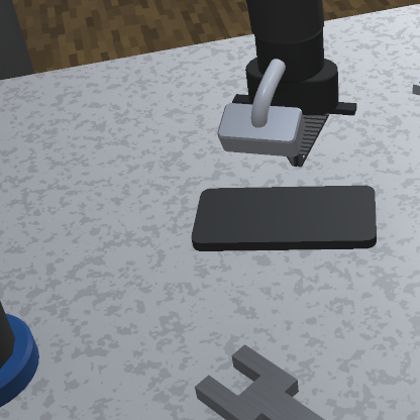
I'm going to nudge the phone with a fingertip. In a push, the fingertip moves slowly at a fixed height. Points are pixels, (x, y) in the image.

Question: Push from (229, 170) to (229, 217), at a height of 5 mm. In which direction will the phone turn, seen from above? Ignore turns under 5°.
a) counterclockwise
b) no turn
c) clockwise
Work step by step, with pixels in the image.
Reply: In the image, it goes mostly down.
The center of mass is at (285, 217).
The push's line passes left of the center of mass.
Pushing down, left of the center of mass, turns it counterclockwise.
Answer: a
